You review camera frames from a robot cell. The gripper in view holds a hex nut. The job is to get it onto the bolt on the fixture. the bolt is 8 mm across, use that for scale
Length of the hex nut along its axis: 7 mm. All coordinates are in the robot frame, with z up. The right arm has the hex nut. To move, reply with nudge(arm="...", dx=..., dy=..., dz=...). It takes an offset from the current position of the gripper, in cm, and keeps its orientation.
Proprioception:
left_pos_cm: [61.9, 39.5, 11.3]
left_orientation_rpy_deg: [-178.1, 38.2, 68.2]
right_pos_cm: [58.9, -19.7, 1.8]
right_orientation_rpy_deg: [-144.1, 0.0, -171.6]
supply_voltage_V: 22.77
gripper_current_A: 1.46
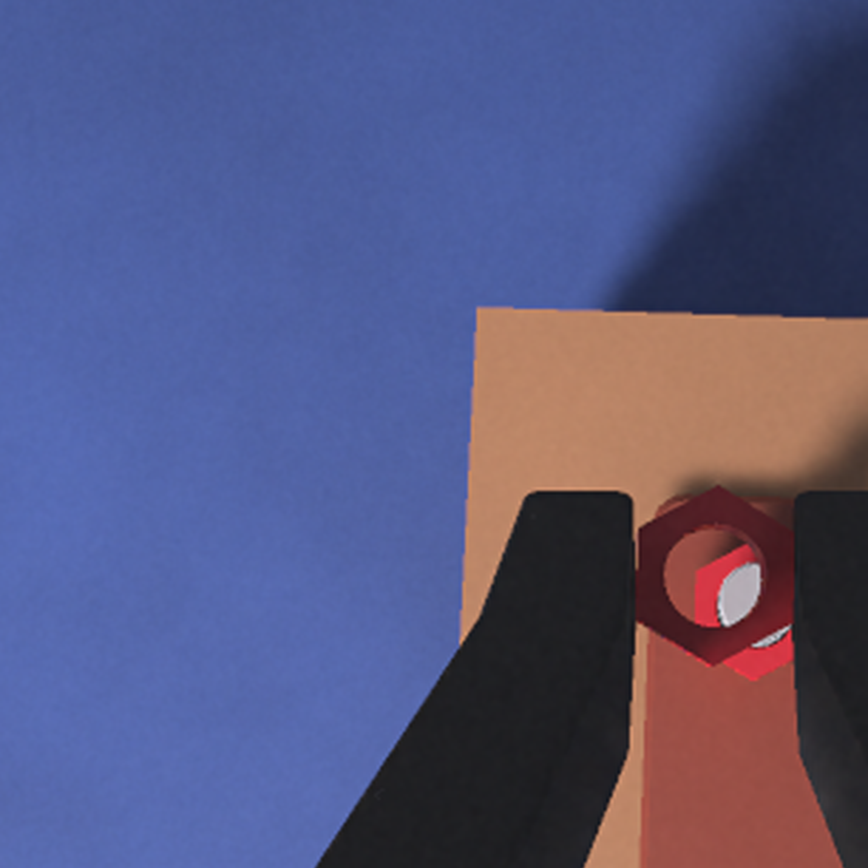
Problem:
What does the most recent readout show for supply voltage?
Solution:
22.77 V
